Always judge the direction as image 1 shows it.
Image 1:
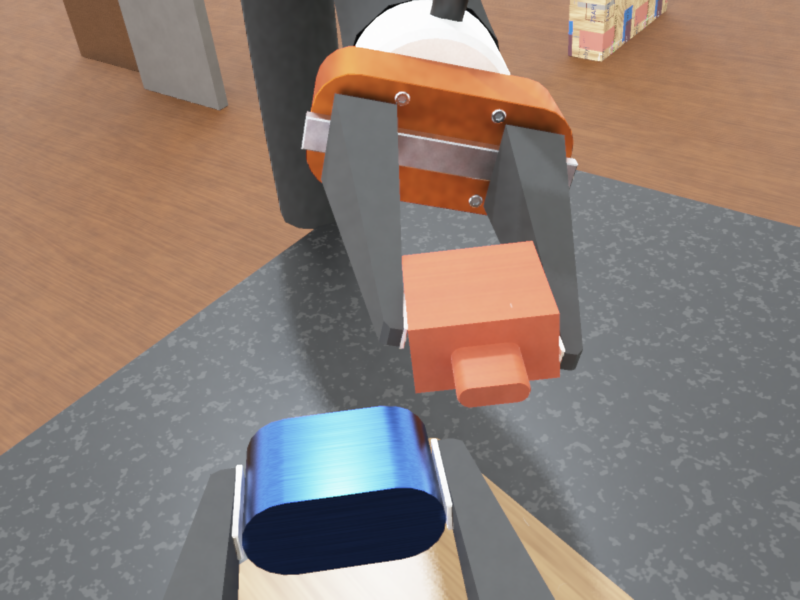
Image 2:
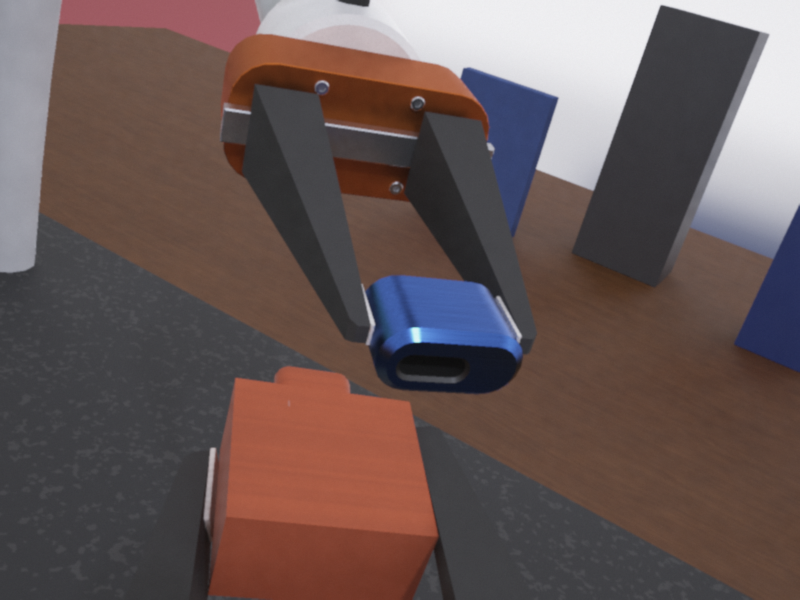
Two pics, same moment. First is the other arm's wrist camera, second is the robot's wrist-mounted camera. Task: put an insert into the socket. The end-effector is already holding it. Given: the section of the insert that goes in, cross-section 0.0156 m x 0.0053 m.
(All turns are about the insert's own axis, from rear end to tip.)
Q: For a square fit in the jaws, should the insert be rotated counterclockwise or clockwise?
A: clockwise
